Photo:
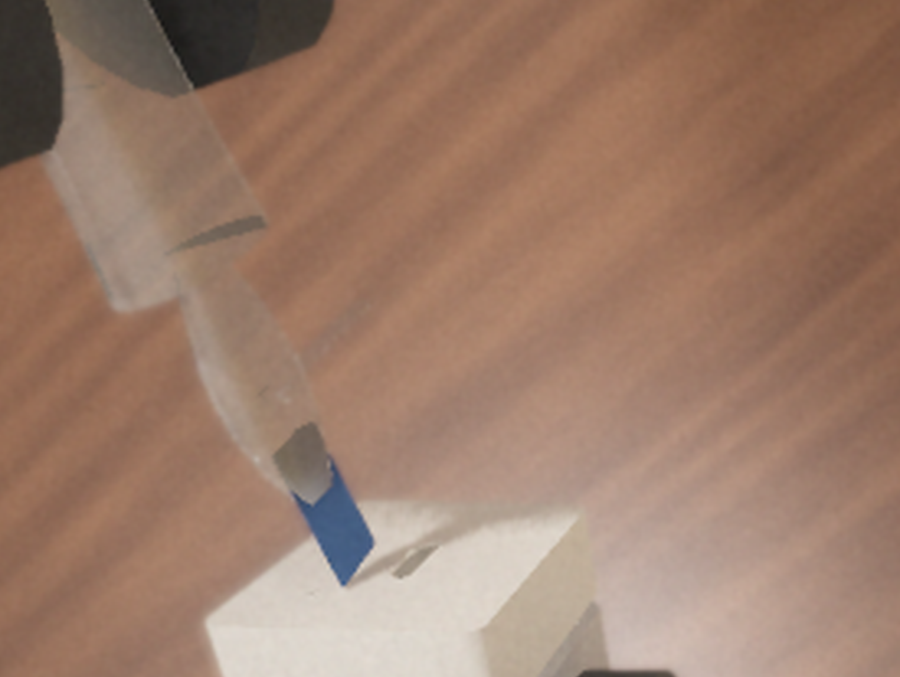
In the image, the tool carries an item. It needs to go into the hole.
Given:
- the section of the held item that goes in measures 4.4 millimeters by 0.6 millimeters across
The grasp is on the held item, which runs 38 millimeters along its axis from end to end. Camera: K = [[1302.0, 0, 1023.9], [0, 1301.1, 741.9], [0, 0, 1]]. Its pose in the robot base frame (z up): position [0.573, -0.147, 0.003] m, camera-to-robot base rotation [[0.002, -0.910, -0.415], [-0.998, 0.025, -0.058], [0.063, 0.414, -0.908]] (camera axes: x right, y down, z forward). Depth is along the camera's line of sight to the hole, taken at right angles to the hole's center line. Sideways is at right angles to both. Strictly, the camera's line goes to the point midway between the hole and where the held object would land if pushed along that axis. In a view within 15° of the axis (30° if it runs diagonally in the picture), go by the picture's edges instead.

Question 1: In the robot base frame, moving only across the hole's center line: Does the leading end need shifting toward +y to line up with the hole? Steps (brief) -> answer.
Move to the right ≈ 3.0 mm, along [0.03, -0.91, -0.40]
Move further from the camera ≈ 1.1 mm, along [0.11, 0.41, -0.91]
y: 3.0 × -0.91 + 1.1 × 0.41 = -2.3 mm
Answer: No
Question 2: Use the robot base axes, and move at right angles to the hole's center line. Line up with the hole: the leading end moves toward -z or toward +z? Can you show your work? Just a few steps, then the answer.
Move to the right ≈ 3.0 mm, along [0.03, -0.91, -0.40]
Move further from the camera ≈ 1.1 mm, along [0.11, 0.41, -0.91]
z: 3.0 × -0.4 + 1.1 × -0.91 = -2.2 mm
Answer: -z
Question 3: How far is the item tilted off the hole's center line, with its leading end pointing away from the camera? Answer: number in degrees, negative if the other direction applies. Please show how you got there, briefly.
If it were straight, the item would be seen about 69° from end-on
It's seen about 63° from end-on
Its tail end leans 69 - 63 = 6° nearer to the camera, so its leading end points further from the camera
Answer: 6
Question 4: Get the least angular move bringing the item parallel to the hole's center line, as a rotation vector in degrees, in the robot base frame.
[1, 10, -8]
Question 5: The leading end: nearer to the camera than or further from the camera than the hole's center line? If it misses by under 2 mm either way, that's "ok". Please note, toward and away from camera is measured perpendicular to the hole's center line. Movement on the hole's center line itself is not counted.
ok
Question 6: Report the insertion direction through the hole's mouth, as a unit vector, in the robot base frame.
[-0.99, 0.01, -0.11]
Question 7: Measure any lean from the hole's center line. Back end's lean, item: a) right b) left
b
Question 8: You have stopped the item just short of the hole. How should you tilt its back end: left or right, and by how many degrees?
Right, 11°
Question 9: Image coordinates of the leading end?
(355, 566)
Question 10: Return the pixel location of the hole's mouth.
(413, 558)
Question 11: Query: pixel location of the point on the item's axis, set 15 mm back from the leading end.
(215, 300)
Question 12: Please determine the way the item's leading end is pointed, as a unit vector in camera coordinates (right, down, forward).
[0.10, 0.75, 0.66]
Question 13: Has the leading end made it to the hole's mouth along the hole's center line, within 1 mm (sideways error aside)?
Yes
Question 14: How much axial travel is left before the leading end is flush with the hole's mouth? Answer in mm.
0.5 mm
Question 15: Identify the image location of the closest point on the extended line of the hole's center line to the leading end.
(411, 550)
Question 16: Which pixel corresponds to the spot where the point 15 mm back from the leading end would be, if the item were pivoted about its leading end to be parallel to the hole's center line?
(280, 281)
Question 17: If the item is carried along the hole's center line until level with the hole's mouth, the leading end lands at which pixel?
(357, 574)
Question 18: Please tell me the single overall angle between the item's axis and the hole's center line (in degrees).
13
